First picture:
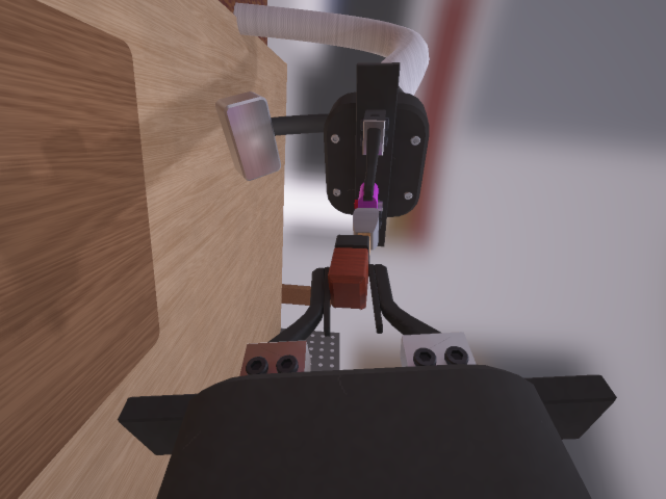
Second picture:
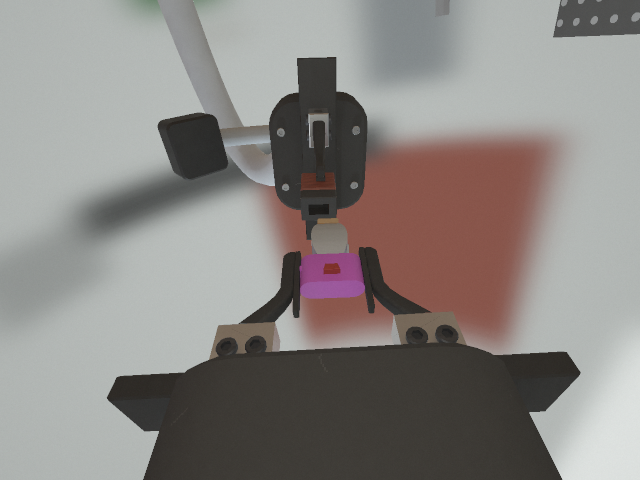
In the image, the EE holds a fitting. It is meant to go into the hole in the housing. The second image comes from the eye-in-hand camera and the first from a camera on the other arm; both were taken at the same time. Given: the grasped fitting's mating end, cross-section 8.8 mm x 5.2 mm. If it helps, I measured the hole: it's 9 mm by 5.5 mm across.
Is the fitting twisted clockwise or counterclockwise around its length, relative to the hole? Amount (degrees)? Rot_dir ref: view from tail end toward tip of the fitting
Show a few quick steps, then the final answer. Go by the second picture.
Across its tip, its midline runs from [318, 223] to [336, 222]
Matched to the hole, that would run from [318, 222] to [336, 222]
So it's rolled about 1° counterclockwise
=> Counterclockwise, 1°
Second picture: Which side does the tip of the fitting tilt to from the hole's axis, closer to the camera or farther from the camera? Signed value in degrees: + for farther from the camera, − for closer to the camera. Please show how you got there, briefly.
If it were straight, the fitting would be seen about 37° from end-on
It's seen about 37° from end-on
Its tail end leans 37 - 37 = 0°
=> 0
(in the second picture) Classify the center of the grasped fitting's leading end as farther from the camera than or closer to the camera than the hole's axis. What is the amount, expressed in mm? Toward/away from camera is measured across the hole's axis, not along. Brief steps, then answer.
The second picture: tip at [327, 222], hole at [318, 209]
The first picture: tip at [363, 249], hole at [353, 250]
Let g be the gap along the axis, d the offset away from the second picture's camera, and s the offset to the right in the second picture
s ≈ 3.6 mm
In the second picture it looks 5.8 mm out along the axis: 0.57 g + 0.82 d - 0.02 s = 5.8
In the first picture it looks 3.7 mm across the axis (right is positive): 0.99 d + 0.13 s = 3.7
Solving: g = 5.6 mm, d = 3.3 mm
=> Farther, 3.3 mm
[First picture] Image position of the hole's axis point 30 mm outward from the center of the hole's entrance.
[360, 209]
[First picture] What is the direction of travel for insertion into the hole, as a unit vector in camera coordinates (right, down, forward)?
[-0.15, 0.63, -0.76]
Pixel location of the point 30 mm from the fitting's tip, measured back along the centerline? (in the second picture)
[331, 272]
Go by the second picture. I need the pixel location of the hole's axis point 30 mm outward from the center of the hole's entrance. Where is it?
[320, 256]
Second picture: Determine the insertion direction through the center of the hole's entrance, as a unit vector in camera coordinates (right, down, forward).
[-0.02, -0.64, 0.76]
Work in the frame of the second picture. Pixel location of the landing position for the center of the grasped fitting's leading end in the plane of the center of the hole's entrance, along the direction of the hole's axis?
[327, 215]
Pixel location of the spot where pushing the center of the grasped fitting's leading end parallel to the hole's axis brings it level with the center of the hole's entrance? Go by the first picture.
[362, 258]
